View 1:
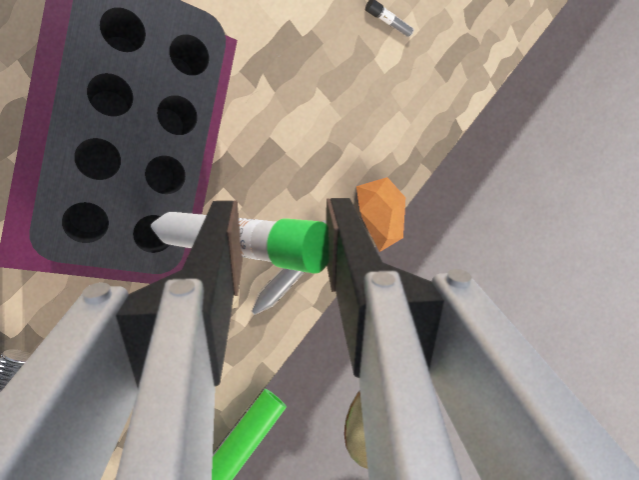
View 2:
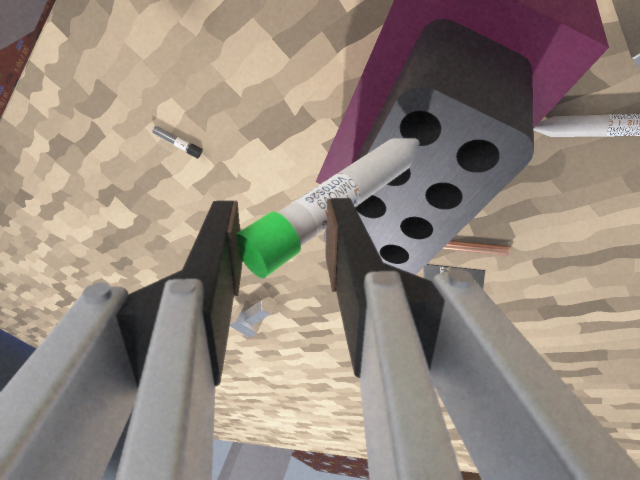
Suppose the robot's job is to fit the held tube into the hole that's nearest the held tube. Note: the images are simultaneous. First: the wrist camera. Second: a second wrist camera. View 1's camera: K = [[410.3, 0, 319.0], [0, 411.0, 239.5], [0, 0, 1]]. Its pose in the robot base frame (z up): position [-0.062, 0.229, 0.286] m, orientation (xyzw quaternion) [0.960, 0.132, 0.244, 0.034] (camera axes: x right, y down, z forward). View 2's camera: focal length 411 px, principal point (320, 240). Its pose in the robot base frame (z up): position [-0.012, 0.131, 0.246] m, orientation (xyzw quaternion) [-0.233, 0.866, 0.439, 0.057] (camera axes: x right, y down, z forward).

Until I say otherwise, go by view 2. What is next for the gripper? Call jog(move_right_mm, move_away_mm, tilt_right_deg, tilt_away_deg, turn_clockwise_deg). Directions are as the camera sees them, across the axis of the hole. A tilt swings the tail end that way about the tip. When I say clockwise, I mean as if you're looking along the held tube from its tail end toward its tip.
jog(0.2, -3.5, 27, 2, 0)
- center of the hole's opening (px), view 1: (153, 234)
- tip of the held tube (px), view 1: (154, 225)
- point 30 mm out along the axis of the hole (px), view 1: (163, 245)
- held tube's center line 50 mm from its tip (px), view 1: (249, 238)
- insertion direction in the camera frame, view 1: [-0.46, -0.13, 0.88]
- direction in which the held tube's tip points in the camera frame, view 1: [-0.81, -0.10, 0.57]
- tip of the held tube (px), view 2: (415, 142)
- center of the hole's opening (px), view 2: (420, 129)
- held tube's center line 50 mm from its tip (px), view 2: (318, 209)
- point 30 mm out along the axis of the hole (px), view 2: (405, 183)
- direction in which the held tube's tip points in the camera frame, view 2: [0.70, -0.52, 0.49]
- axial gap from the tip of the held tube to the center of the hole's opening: 3.5 mm
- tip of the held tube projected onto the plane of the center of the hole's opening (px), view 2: (417, 136)
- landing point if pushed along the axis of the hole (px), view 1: (153, 225)
